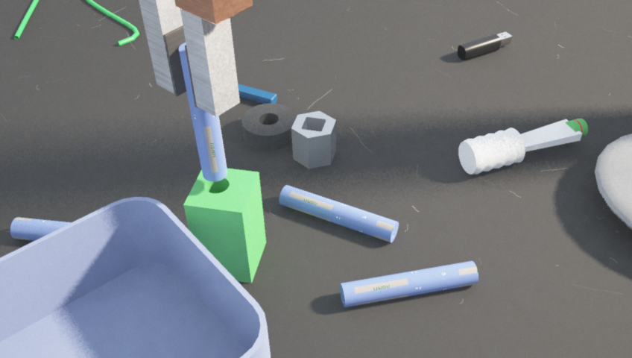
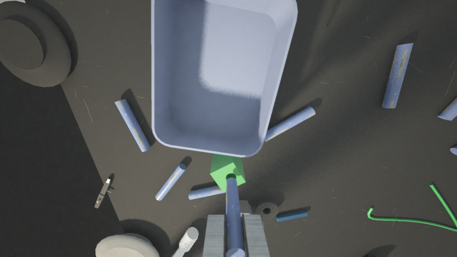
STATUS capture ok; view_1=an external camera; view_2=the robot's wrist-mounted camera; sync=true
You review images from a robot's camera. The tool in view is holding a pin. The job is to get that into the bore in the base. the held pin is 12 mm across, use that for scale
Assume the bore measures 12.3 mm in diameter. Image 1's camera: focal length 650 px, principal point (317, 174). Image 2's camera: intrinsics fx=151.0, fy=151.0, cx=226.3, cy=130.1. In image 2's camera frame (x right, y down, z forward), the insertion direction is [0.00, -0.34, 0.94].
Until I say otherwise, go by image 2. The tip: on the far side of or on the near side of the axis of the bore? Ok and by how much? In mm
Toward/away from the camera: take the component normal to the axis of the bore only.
0.0 mm
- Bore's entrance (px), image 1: (217, 185)
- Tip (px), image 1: (215, 173)
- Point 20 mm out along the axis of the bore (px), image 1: (211, 153)
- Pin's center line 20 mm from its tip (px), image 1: (209, 141)
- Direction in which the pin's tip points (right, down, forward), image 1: [0.03, 0.75, 0.66]
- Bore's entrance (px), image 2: (231, 177)
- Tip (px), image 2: (231, 182)
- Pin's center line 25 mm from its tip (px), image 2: (232, 200)
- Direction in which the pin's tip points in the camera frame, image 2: [-0.01, -0.33, 0.94]
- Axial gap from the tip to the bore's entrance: 7.7 mm
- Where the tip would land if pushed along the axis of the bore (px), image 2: (231, 177)
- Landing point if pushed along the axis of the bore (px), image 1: (217, 185)
